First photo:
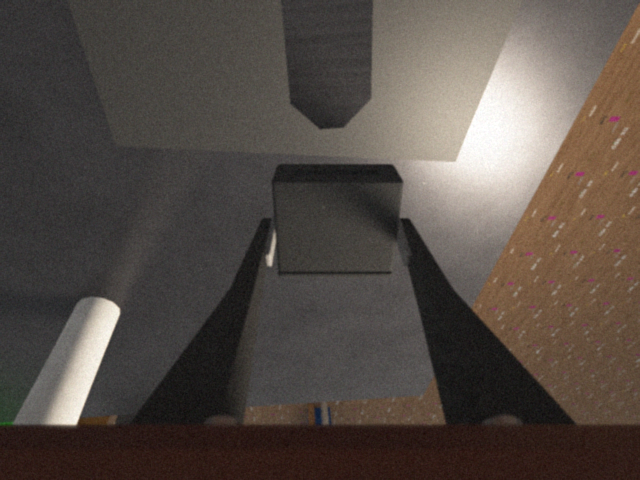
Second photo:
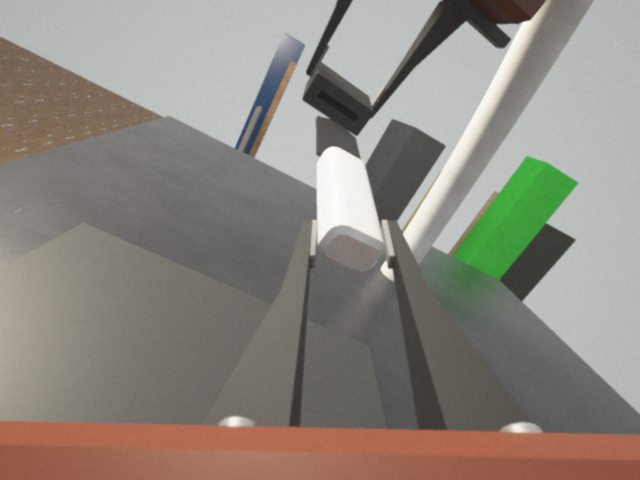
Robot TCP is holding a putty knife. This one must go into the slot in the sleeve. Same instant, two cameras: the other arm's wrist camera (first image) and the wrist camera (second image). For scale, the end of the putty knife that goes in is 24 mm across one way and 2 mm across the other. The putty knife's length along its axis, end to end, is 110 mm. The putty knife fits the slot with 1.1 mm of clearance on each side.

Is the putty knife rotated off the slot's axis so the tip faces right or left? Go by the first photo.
right

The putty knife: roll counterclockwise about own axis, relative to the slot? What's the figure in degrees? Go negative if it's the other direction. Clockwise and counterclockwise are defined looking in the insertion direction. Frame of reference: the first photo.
3

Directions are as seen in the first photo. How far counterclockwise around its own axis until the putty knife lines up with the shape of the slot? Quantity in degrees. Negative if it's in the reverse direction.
-3

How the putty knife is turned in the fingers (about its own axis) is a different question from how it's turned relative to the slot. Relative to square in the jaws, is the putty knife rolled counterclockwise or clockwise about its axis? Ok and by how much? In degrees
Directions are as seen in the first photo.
clockwise, 32°

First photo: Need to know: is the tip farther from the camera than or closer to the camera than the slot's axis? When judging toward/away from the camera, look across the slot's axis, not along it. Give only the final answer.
farther

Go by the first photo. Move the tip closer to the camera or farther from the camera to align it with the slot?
closer

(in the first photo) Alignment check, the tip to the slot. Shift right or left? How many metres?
right, 0.002 m

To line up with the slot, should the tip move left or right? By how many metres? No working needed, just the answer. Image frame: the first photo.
right, 0.002 m

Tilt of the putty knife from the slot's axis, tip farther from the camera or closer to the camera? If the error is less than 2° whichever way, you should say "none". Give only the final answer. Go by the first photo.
none
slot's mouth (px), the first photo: [336, 172]
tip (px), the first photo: [331, 128]
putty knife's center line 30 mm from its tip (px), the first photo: [327, 12]
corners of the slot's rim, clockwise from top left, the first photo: [295, 170], [377, 170], [379, 174], [294, 174]
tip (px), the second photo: [335, 123]
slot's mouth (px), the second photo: [338, 106]
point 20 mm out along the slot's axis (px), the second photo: [338, 117]
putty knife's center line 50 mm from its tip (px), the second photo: [340, 164]
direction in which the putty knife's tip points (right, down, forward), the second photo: [-0.01, -0.62, 0.78]
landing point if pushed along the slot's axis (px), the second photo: [335, 116]
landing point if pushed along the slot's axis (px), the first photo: [330, 166]

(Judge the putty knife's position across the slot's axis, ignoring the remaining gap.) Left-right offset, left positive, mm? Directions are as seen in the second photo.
2 mm

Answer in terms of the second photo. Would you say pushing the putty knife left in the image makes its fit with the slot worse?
Yes
